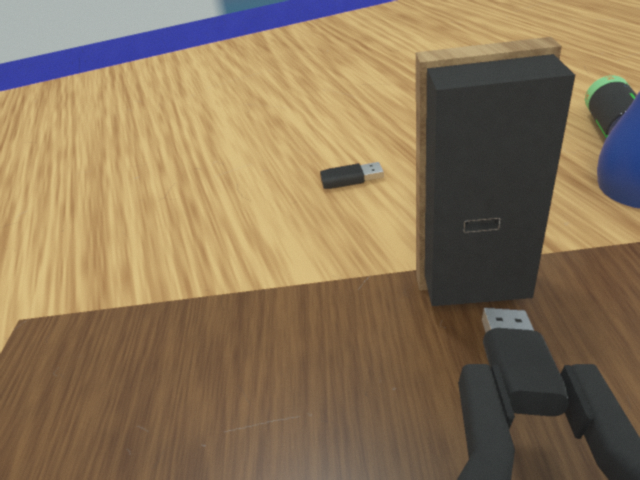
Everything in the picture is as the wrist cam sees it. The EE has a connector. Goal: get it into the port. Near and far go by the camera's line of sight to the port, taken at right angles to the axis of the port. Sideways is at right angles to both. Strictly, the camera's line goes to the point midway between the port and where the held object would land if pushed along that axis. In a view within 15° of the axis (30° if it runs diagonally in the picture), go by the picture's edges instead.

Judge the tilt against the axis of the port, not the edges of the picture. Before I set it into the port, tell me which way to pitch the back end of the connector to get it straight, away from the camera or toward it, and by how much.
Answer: Away from the camera by 13.7°
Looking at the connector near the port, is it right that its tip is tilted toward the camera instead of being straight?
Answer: No
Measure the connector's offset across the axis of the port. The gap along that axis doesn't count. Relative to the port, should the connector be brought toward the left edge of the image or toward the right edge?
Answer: It should be brought toward the right edge.
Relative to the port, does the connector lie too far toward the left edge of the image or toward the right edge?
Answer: It lies too far toward the left edge.
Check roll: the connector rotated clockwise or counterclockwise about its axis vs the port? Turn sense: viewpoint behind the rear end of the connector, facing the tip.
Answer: clockwise
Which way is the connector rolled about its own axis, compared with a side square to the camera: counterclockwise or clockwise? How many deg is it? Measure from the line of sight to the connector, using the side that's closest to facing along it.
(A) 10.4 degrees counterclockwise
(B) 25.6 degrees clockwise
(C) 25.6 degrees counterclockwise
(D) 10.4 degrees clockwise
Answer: B
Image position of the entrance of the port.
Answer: (481, 225)
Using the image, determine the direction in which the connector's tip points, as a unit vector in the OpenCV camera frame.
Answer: [0.11, -0.43, 0.90]
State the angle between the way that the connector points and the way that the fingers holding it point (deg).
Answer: 14.6
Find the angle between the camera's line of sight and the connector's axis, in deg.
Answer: 35.6
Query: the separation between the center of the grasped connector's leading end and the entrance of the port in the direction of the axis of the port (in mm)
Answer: 44.3
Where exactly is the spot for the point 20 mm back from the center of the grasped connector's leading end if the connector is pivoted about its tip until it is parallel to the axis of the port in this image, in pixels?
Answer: (524, 370)
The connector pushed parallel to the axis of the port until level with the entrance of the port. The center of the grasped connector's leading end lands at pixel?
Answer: (469, 226)
